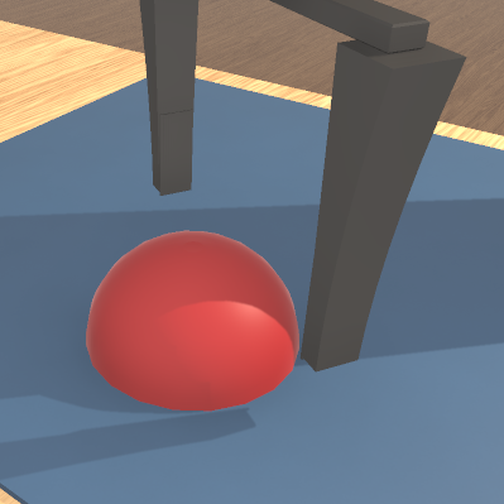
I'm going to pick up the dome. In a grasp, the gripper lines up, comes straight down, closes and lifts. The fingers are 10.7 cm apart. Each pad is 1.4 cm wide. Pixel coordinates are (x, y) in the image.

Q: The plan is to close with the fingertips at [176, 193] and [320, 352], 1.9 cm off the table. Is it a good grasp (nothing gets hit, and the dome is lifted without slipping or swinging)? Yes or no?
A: No
